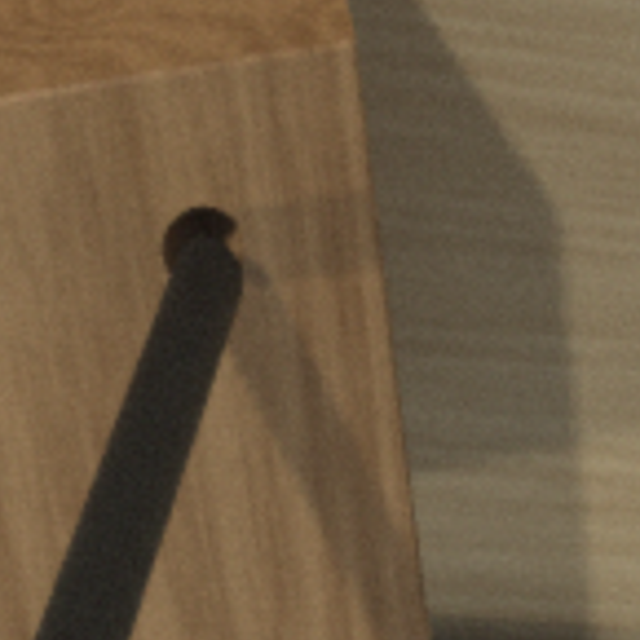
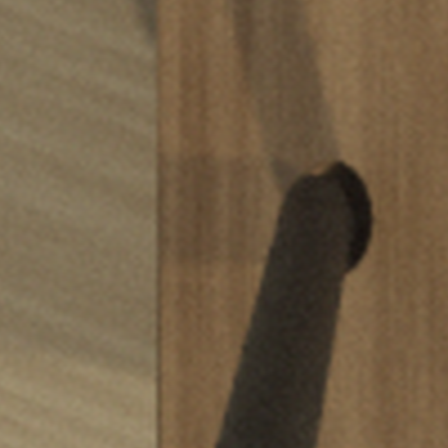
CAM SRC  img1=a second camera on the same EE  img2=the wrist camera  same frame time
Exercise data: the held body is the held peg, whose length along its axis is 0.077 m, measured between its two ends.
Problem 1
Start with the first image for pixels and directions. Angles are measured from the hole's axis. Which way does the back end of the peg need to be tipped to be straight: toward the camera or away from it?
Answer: The back end needs to be tipped away from the camera.

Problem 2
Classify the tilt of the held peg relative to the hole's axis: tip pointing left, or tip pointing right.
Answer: Right

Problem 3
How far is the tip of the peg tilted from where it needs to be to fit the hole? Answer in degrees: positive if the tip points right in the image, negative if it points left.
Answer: +14.0°

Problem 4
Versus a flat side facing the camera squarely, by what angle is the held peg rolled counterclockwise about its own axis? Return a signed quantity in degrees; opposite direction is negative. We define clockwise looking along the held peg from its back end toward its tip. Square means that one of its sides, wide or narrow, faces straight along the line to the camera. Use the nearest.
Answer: 20.9

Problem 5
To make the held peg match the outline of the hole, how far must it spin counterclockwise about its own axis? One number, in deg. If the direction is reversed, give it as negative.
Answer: 2.8
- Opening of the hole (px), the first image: (203, 250)
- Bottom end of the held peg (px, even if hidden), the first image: (209, 276)
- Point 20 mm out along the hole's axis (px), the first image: (232, 427)
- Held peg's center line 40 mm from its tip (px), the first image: (94, 605)
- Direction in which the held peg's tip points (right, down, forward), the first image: [0.00, -0.40, 0.92]
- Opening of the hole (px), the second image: (331, 218)
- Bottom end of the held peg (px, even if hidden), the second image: (315, 224)
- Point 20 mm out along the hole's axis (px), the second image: (238, 239)
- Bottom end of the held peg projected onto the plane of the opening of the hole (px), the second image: (329, 221)
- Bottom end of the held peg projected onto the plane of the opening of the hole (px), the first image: (205, 248)

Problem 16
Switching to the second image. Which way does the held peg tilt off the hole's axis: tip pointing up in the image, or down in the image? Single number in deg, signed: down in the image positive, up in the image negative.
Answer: -11.9

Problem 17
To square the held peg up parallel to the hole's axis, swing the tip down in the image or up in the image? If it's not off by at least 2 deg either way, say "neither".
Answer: Down
